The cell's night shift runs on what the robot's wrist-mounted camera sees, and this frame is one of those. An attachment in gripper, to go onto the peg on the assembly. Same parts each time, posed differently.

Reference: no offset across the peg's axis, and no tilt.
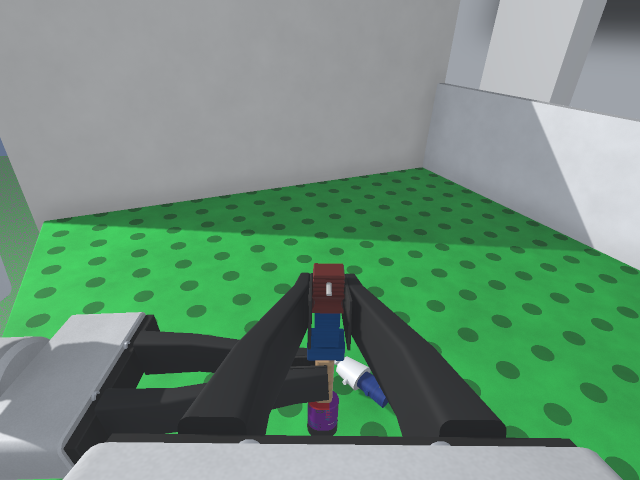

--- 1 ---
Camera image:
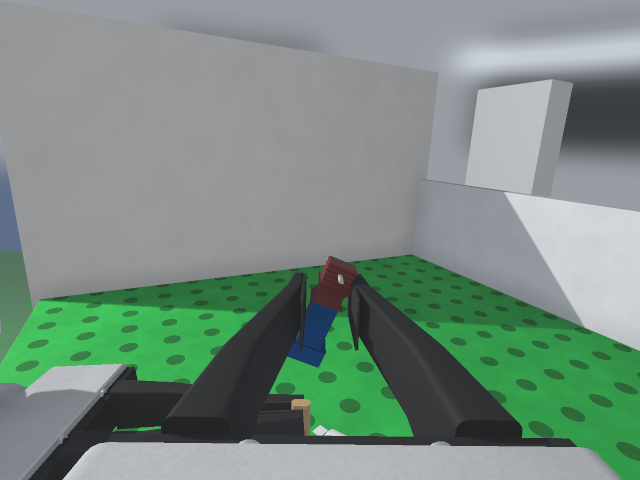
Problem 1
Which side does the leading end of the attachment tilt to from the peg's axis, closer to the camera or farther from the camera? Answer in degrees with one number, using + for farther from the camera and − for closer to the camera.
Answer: 2
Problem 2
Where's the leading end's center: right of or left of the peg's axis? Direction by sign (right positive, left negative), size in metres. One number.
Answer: -0.0002
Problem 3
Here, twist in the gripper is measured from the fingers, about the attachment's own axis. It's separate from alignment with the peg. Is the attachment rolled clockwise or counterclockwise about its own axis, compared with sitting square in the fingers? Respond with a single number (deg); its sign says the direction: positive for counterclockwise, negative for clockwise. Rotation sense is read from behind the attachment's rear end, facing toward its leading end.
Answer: 0
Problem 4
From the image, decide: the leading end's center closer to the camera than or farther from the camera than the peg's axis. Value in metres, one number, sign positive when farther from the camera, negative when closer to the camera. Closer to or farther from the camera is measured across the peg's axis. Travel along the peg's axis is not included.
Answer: -0.0029
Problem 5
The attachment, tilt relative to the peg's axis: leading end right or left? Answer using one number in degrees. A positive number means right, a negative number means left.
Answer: -22
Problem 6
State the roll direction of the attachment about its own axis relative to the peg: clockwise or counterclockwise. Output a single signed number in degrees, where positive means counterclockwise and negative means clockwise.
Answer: 0
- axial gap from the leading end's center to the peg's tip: 0.0313 m

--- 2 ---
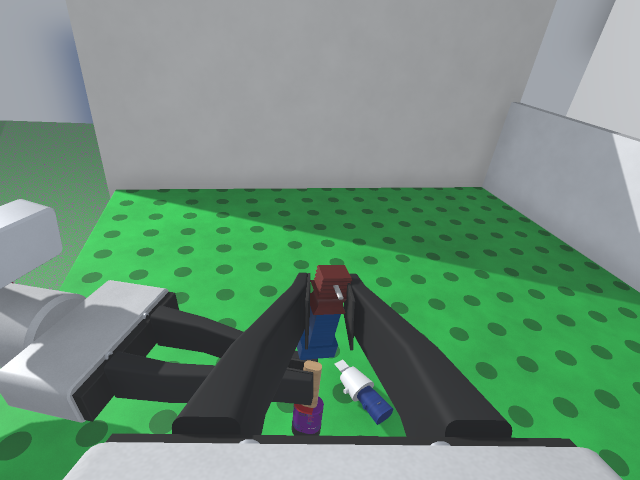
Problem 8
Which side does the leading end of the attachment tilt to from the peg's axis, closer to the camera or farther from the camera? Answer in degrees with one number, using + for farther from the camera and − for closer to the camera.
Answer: 1
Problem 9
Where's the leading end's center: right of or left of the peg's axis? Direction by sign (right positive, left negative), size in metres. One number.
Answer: -0.0002
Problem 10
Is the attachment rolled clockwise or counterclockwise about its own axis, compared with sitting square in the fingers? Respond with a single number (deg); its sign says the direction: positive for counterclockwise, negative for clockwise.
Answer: 14
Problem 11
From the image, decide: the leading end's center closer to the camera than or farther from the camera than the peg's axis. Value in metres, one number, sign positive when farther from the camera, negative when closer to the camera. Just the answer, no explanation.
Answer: -0.0015
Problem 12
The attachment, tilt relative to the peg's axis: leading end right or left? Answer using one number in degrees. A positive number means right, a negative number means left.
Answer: -6
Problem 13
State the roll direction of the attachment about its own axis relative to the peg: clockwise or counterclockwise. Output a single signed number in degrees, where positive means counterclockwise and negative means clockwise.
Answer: 27
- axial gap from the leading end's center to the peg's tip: 0.0156 m

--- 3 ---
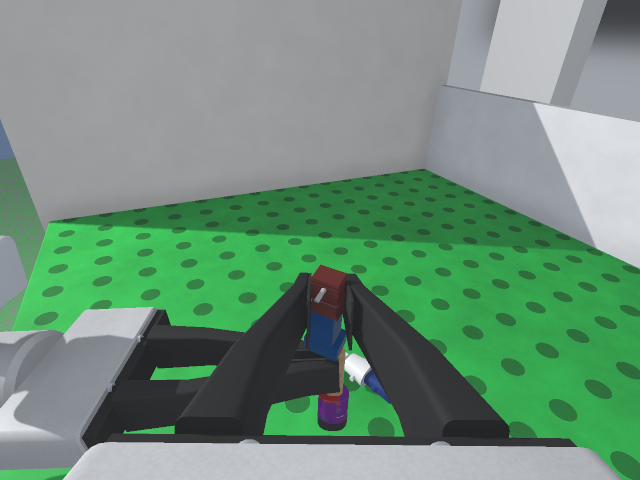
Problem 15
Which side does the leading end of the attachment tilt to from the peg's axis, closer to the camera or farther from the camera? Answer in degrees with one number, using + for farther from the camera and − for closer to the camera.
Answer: 9
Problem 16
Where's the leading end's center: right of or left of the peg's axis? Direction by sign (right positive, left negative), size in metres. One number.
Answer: -0.0063
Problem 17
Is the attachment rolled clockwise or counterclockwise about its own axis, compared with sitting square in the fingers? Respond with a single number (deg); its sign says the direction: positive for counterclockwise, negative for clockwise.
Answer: -25
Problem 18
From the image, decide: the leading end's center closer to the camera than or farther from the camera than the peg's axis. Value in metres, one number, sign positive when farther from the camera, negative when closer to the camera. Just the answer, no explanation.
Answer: 0.0000
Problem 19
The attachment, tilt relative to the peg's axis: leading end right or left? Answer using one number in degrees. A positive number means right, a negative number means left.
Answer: -1
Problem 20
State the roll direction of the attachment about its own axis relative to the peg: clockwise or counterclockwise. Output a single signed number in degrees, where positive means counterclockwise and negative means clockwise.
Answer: -25
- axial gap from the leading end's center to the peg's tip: 0.0044 m
